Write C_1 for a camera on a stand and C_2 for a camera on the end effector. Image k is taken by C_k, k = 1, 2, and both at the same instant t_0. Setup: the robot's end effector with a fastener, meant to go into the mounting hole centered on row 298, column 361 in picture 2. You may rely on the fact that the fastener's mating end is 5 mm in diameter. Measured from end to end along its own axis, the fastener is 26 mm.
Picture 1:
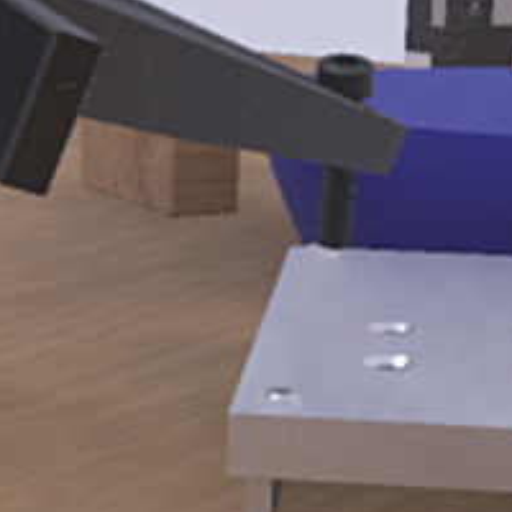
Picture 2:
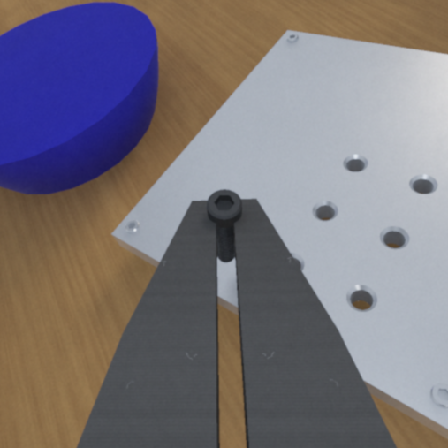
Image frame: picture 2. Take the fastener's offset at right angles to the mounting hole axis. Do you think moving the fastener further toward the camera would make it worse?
No
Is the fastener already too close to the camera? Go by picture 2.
No
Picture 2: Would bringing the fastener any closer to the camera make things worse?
No
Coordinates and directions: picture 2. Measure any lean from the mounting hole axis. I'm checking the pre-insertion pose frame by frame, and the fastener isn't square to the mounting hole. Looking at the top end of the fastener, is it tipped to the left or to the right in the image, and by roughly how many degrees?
To the right, about 11°
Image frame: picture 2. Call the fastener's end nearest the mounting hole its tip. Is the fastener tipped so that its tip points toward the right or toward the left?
Its tip points toward the left.
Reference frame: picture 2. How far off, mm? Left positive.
31.5 mm
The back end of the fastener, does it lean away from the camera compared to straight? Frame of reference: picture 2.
No
